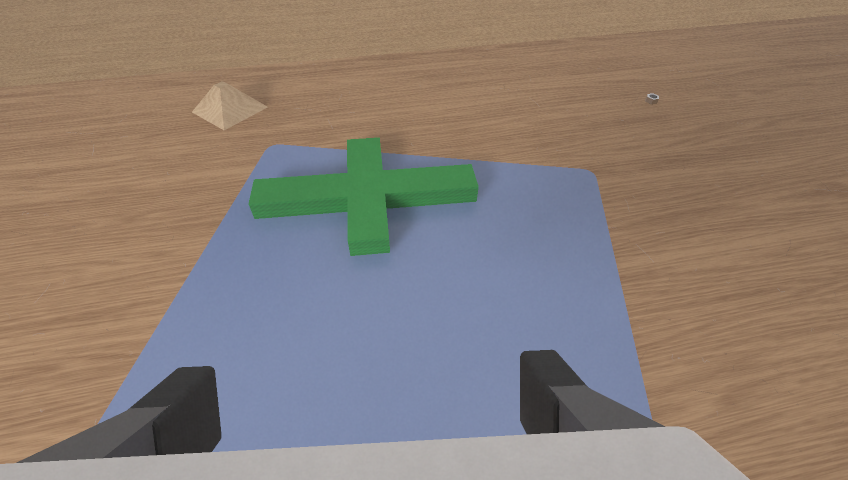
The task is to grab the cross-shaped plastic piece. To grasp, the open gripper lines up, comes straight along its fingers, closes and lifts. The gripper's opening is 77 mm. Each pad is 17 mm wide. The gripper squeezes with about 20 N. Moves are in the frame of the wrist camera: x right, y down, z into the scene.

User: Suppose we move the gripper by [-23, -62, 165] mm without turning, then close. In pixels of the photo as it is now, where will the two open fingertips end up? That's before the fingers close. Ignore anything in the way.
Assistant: [307, 208] and [427, 204]

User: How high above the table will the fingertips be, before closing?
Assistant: 13 mm

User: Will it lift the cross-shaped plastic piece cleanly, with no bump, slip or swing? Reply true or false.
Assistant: true
